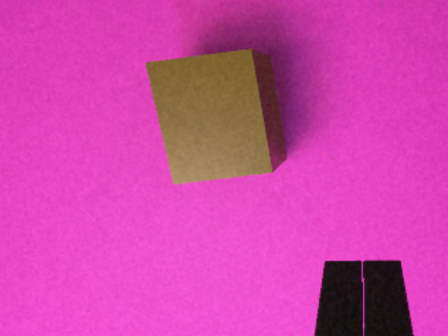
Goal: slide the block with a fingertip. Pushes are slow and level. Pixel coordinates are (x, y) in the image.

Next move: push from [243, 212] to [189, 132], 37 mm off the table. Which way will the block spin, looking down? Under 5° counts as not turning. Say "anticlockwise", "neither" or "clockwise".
clockwise
